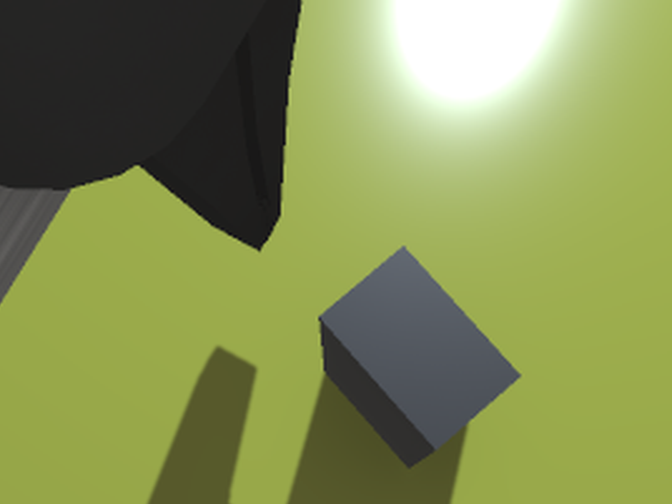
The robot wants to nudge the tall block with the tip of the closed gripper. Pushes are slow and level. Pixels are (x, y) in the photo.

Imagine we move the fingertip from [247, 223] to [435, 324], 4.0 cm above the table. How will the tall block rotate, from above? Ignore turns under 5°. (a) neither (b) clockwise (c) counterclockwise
b

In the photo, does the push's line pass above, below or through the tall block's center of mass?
Above it

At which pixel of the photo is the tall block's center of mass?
[406, 373]

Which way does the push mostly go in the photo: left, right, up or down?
right
